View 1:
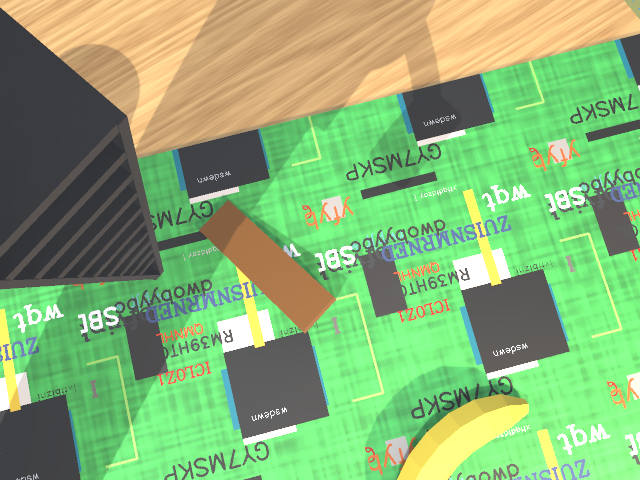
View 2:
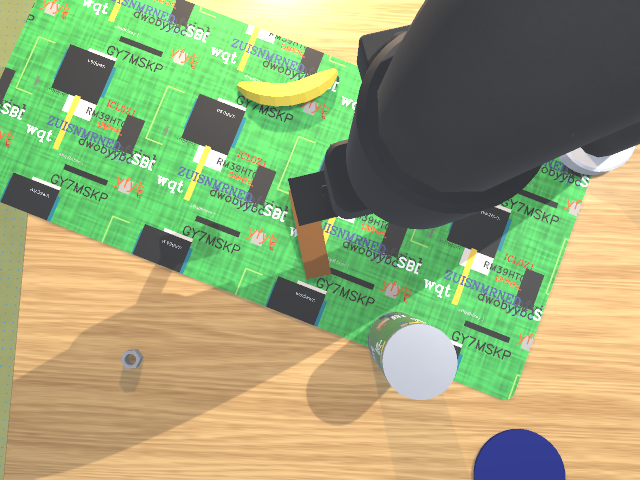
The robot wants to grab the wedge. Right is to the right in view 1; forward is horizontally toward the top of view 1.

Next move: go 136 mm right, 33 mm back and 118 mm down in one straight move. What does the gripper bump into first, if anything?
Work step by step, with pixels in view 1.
Path of the gripper's tip: [72, 356] to [426, 395]
Height above the table: 173 mm to 55 mm
Nothing is in the way.
Answer: Nothing
